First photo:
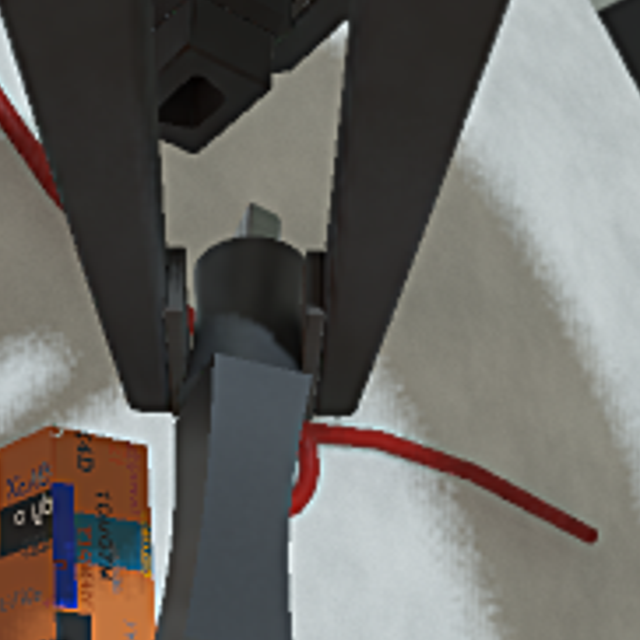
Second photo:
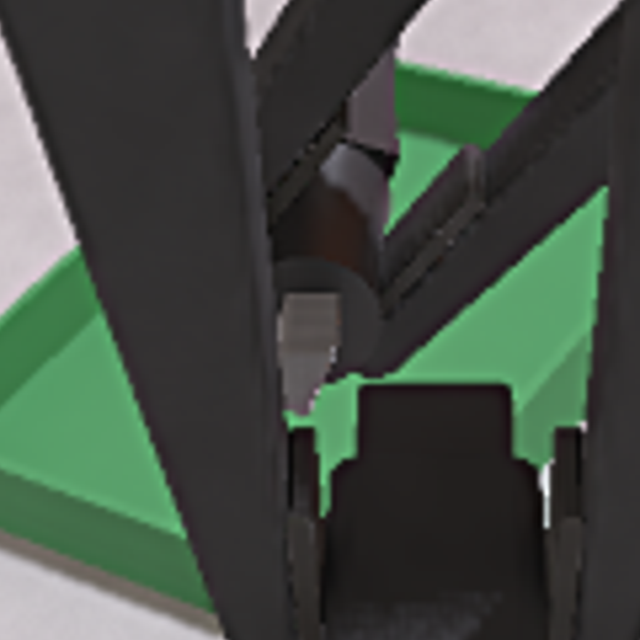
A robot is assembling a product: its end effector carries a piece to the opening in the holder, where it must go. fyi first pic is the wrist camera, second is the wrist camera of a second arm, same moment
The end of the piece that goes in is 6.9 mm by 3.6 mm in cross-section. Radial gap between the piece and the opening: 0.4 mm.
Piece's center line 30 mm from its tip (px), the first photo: (229, 521)

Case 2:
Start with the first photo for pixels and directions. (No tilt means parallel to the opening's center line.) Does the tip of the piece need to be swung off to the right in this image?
No.

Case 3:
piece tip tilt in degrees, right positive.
2
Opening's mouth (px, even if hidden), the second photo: (435, 452)
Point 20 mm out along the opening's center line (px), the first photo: (175, 285)
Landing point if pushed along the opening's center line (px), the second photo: (291, 473)
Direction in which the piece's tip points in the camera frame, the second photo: [-0.04, 0.78, -0.63]

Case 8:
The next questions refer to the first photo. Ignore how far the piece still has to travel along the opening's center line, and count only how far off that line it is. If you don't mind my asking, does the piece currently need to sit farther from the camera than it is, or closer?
closer
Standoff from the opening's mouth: 8 mm
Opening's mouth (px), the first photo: (191, 104)
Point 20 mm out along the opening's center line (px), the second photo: (435, 249)
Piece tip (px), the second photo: (297, 382)
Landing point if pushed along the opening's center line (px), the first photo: (260, 154)
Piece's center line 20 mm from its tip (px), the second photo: (320, 195)
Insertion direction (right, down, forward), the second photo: [0.00, 0.78, -0.63]

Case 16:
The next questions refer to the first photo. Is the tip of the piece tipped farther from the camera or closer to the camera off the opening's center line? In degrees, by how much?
Farther, 1°
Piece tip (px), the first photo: (256, 225)

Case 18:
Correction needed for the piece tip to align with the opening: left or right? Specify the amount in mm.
Left, 7 mm

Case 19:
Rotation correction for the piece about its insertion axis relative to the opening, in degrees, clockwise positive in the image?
+19

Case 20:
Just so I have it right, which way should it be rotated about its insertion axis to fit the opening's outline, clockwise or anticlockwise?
Clockwise

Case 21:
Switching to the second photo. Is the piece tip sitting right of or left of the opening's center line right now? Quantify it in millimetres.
Left, 9 mm
